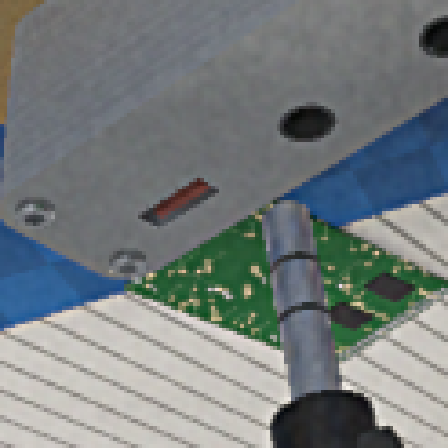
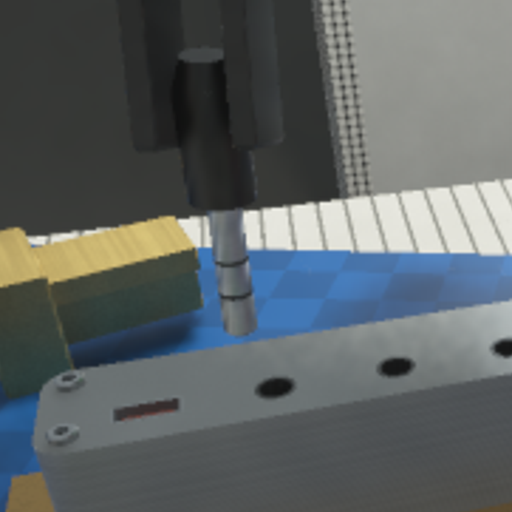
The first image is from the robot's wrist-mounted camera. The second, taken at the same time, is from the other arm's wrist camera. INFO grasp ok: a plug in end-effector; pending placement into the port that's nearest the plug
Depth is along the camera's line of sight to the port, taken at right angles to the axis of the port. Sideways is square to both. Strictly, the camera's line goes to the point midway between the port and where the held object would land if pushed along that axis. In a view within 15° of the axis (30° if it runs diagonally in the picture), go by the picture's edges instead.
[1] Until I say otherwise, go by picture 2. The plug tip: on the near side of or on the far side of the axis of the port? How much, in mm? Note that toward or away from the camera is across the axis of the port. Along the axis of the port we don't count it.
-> far side, 2 mm

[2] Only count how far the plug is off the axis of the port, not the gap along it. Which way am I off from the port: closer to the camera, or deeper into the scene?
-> Deeper into the scene.

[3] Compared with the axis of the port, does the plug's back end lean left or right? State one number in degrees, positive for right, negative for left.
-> 2.9

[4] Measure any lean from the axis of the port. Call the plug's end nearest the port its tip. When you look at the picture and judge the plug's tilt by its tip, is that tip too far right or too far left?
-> The tip is too far left.
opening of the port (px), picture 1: (307, 123)
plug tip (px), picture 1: (284, 211)
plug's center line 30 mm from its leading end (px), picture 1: (321, 418)
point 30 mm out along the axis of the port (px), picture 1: (334, 309)
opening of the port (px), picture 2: (275, 387)
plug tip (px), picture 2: (241, 331)
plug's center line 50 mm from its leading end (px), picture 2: (208, 97)
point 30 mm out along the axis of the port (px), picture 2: (251, 261)
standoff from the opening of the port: 14 mm
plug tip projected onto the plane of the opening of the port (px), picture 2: (252, 386)
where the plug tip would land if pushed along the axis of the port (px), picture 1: (274, 132)

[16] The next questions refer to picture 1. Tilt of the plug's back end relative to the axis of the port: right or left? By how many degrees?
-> right, 2.7°

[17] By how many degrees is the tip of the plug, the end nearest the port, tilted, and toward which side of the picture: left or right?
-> 2.7° to the left
